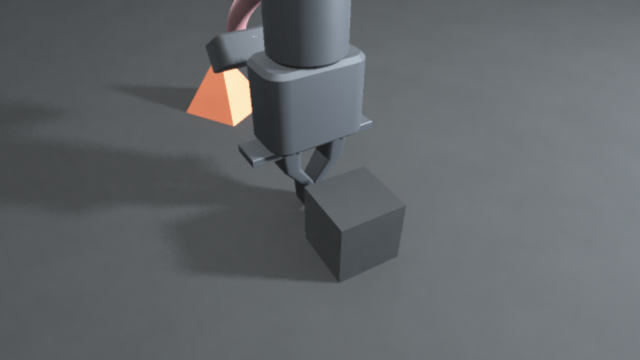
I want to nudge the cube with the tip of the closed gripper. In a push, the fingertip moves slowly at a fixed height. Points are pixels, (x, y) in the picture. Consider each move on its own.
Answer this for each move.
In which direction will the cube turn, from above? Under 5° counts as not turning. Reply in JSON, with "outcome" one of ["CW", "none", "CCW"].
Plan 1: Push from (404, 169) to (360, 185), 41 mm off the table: {"outcome": "CCW"}
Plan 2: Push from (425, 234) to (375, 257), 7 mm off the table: {"outcome": "CW"}
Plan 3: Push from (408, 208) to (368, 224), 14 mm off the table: {"outcome": "none"}
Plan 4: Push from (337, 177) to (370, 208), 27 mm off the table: {"outcome": "CW"}
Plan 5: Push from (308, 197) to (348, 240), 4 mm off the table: {"outcome": "none"}
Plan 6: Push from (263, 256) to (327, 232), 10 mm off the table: {"outcome": "CW"}
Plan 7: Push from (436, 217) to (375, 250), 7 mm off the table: {"outcome": "CW"}
